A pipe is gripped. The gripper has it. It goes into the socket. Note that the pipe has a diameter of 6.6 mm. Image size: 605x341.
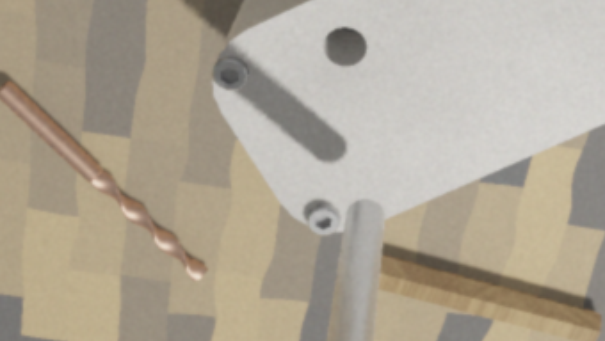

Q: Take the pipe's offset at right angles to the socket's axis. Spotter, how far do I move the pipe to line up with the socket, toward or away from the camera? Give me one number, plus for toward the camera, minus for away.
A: +25.7 mm

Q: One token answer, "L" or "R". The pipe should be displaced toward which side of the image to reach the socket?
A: L

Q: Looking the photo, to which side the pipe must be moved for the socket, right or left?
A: Left

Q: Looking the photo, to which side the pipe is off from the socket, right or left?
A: Right
